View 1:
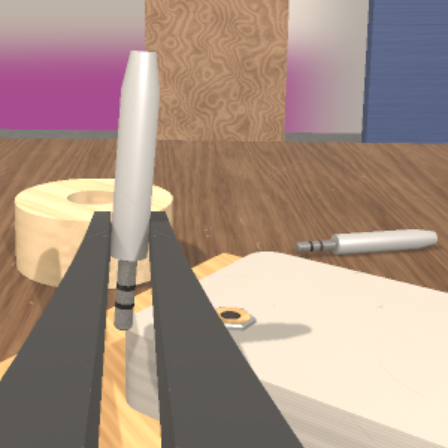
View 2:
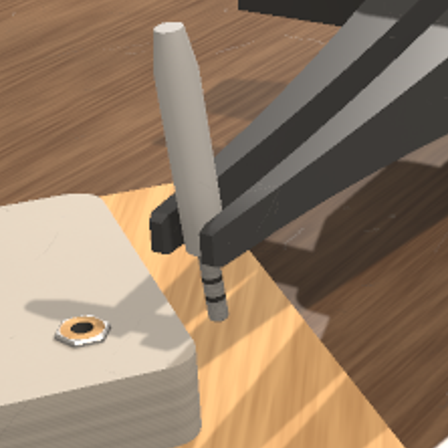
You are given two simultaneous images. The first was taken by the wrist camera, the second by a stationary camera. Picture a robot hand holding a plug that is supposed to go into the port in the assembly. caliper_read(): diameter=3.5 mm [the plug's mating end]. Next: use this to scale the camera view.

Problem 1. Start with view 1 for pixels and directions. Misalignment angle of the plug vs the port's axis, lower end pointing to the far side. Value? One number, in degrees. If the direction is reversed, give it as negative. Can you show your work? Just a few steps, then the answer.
If it were straight, the plug would be seen about 65° from end-on
It's seen about 68° from end-on
Its rear end leans 68 - 65 = 3° to the far side, so its lower end points to the near side
Final answer: -3

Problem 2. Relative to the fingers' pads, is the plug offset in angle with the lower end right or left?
Left

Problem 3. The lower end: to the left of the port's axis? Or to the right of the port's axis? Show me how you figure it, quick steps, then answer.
Lower end at [122, 328], port at [230, 315]
Gap along the axis ≈ 2.2 mm
Pushed straight in, it lands at [122, 339]
Its miss has a component of 107.3 px left
Scale that way ≈ 5.19 px/mm
Offset = 107.3 / 5.19 = 20.7 mm
Final answer: Left

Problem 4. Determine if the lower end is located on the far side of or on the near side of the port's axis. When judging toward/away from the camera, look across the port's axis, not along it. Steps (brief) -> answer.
View 1: lower end at [122, 328], port at [230, 315]
View 2: lower end at [219, 318], port at [82, 327]
Let g be the gap along the axis, d the offset away from view 1's camera, and s the offset to the right in view 1
s ≈ -20.7 mm
In view 1 it looks -3.4 mm out along the axis: 0.91 g + 0.41 d + 0.03 s = -3.4
In view 2 it looks -1.1 mm out along the axis: 0.86 g - 0.36 d + 0.35 s = -1.1
Solving: g = 2.2 mm, d = -11.7 mm
Final answer: Near side
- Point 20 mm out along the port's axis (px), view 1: [233, 219]
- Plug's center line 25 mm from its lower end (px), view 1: [132, 196]
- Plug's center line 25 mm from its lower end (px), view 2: [196, 185]
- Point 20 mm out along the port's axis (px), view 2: [69, 223]
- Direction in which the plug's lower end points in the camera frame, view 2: [0.12, 0.82, 0.56]
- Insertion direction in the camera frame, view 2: [0.03, 0.84, 0.55]
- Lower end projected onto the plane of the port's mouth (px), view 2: [219, 329]
